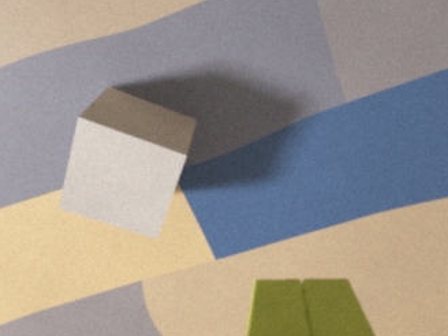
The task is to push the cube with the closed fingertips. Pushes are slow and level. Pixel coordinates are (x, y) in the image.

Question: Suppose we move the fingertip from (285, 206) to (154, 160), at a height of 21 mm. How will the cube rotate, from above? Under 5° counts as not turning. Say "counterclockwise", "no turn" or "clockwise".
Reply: counterclockwise
